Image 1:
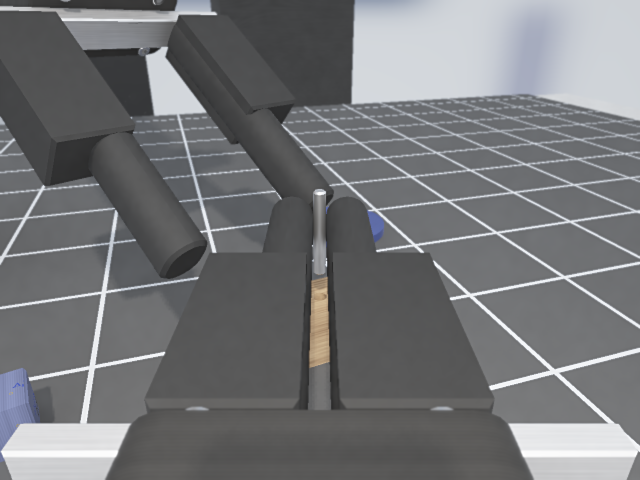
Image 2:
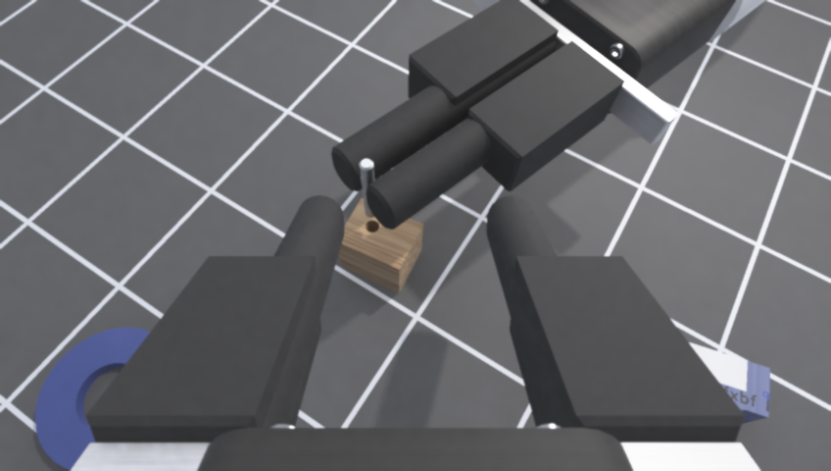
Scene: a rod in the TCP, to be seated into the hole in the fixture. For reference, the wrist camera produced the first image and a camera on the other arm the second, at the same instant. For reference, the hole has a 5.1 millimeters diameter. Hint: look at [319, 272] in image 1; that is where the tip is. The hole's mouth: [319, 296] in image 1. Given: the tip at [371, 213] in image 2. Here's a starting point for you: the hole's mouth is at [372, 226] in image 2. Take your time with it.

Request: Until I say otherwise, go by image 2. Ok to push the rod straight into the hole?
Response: Yes. It's lined up and straight, so guide it straight in.
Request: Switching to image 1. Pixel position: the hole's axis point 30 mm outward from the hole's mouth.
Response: [319, 218]
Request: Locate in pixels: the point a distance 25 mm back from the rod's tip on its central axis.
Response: [319, 204]
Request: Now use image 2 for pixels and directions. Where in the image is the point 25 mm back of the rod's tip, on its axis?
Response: [367, 172]
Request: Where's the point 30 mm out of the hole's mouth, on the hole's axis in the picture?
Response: [367, 180]
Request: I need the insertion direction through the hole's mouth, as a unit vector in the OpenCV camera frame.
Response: [-0.03, 0.46, 0.89]
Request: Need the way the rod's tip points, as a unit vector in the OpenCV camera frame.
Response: [-0.03, 0.45, 0.89]
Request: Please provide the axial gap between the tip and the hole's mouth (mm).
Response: 9.7 mm
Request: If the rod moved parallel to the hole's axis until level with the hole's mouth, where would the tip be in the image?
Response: [372, 226]
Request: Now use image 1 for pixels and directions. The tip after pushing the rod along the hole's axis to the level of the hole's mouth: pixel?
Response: [319, 296]
